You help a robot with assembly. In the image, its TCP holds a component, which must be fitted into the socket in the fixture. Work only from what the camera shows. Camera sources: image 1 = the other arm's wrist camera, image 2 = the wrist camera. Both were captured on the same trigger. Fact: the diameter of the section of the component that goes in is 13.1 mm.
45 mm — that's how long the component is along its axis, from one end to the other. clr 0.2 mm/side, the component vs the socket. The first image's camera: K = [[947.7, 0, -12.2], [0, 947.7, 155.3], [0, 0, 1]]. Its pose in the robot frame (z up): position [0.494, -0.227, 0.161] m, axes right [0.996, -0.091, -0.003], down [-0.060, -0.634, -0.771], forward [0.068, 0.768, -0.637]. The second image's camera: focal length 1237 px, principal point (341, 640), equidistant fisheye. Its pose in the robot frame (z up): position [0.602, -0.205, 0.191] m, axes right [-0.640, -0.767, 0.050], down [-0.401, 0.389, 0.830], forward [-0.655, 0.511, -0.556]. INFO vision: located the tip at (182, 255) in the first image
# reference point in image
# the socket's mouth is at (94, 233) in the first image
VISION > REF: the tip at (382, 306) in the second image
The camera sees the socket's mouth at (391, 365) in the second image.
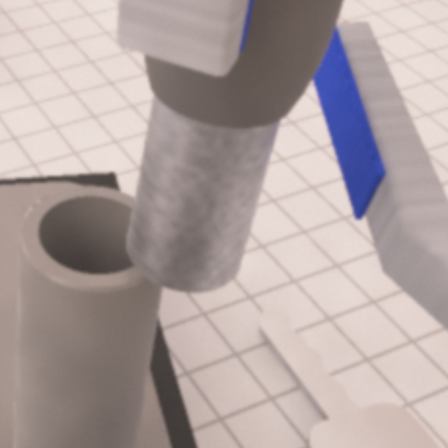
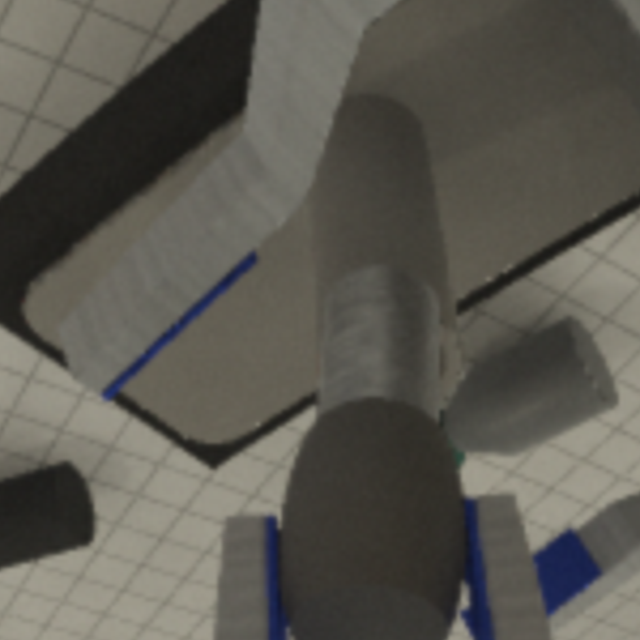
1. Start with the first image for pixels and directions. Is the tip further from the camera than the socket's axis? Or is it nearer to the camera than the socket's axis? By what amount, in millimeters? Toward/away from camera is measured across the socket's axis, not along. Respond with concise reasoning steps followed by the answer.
The first image: tip at (182, 255), socket at (94, 233)
The second image: tip at (382, 306), socket at (391, 365)
Let g be the gap along the axis, d the offset away from the first image's camera, and s the offset to the right in the first image
s ≈ 10.5 mm
In the first image it looks -1.5 mm out along the axis: 0.72 g + 0.69 d - 0.04 s = -1.5
In the second image it looks -0.2 mm across the axis (right is positive): -0.96 d - 0.28 s = -0.2
Solving: g = 1.2 mm, d = -2.9 mm
=> nearer, 2.9 mm
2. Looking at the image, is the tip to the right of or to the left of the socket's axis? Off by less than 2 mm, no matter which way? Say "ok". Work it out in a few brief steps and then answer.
Tip at (182, 255), socket at (94, 233)
Gap along the axis ≈ 1.2 mm
Pushed straight in, it lands at (181, 263)
Its miss has a component of 90.1 px to the right
Scale that way ≈ 8.59 px/mm
Offset = 90.1 / 8.59 = 10.5 mm
=> right
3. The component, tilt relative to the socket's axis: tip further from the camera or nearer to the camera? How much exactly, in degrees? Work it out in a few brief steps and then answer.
If it were straight, the component would be seen about 46° from end-on
It's seen about 51° from end-on
Its tail end leans 51 - 46 = 5° further from the camera, so its tip points nearer to the camera
=> nearer, 5°
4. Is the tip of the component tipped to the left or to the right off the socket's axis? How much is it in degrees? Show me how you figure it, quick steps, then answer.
Tip at (182, 255)
20 mm back along its center line: (215, 108)
If it were straight, that would be at (207, 117)
The difference has a component of 7.7 px to the right
At about 10.0 px/mm, that's 7.7 / 10.0 = 0.8 mm
Its tail end leans asin(0.8 / 20) = 2° that way, so its tip points to the left
=> left, 2°
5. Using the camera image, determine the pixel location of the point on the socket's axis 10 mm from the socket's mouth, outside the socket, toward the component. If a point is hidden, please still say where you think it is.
(100, 170)
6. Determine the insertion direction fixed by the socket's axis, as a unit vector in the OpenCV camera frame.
[0.00, 0.77, 0.64]
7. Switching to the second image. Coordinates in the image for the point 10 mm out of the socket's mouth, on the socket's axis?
(397, 424)
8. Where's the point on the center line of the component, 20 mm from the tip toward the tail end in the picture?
(377, 430)
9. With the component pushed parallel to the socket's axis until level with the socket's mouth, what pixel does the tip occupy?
(381, 299)
